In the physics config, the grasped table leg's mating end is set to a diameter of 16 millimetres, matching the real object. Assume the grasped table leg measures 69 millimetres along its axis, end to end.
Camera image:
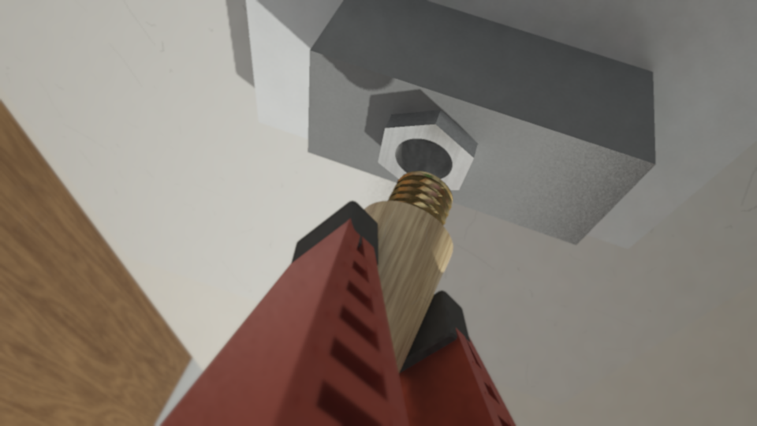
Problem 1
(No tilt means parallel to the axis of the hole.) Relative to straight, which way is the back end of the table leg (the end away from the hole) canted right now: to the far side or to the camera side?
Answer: Camera side
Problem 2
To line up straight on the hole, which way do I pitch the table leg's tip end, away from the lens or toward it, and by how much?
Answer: Toward the lens, 4°
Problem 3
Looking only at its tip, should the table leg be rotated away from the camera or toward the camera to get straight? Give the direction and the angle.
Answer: Toward the camera, 4°
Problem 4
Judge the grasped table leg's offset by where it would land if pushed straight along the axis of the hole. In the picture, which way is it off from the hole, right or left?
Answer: right
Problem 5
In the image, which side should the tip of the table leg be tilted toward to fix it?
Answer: Left
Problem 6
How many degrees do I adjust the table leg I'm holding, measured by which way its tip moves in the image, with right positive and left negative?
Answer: -4°
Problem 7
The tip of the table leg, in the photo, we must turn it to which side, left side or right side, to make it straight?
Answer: left
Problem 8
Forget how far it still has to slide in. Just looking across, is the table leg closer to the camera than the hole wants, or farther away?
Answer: closer
